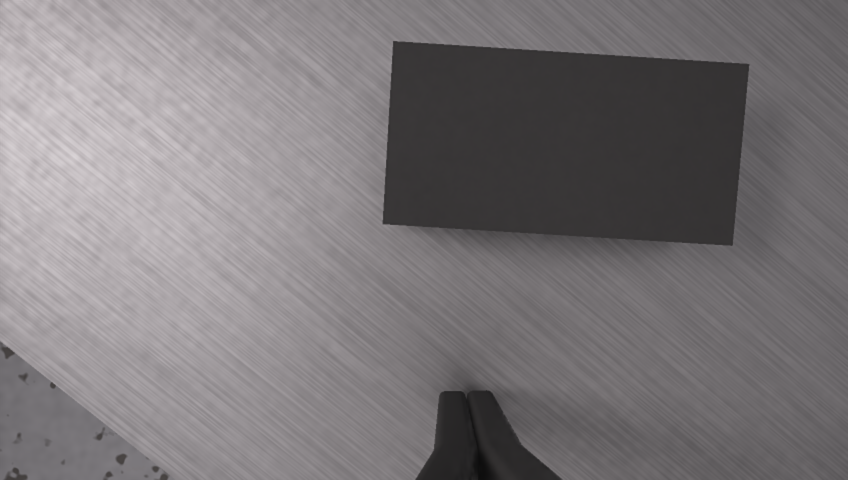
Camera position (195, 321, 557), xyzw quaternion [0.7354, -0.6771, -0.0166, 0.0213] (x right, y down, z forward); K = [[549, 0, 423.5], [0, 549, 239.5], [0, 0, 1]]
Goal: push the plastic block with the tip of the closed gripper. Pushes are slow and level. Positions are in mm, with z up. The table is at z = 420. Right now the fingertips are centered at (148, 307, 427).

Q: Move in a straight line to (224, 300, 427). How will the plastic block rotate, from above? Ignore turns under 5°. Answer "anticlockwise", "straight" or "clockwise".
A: clockwise

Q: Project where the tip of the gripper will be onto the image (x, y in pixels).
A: (522, 96)

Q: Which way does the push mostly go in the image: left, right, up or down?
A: up

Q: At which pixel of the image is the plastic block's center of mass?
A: (551, 150)

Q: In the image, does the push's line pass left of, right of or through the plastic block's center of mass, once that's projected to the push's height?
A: Left of it
